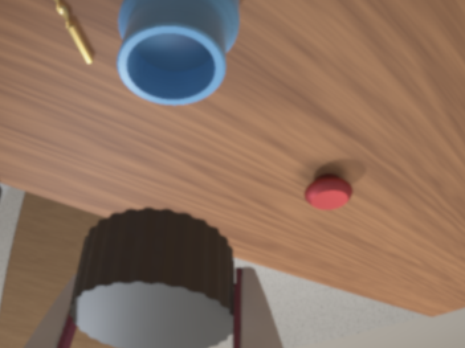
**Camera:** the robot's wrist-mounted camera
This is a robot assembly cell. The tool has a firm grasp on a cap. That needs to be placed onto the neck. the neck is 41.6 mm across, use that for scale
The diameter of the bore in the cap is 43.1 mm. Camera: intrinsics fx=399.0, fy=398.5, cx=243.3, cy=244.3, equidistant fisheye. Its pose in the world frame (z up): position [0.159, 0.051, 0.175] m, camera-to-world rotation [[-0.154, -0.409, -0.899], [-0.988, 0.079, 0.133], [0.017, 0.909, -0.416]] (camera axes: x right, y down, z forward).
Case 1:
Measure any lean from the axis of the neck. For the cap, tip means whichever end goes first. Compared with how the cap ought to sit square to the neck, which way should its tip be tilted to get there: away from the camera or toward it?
Toward it
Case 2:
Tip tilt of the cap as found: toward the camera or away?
As found, the tip is tilted 12° away from the camera.
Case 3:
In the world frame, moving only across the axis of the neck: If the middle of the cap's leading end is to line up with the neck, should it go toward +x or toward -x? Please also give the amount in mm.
+x, 13.9 mm
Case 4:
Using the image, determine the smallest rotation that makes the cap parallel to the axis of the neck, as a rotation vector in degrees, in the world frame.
[-3, -11, 0]
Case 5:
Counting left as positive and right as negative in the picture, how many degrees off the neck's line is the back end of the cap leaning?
2°
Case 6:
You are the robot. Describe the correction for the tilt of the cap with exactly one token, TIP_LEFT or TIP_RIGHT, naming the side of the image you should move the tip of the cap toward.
TIP_LEFT
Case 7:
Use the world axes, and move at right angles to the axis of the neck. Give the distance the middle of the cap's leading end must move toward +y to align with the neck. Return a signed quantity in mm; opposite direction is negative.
-2.4
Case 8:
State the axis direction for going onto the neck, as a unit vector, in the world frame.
[0.00, 0.00, -1.00]
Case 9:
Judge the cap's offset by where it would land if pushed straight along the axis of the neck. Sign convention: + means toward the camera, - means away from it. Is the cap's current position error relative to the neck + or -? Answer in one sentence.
The error is -.
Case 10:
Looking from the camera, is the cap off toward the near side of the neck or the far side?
Far side
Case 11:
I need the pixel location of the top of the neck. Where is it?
(170, 68)
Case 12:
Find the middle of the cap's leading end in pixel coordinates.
(158, 257)
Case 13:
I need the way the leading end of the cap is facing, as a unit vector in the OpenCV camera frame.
[-0.04, -0.81, 0.59]
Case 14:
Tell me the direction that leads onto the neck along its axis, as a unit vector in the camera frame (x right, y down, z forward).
[-0.02, -0.91, 0.42]
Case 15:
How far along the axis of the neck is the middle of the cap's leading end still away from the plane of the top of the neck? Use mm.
70.8 mm
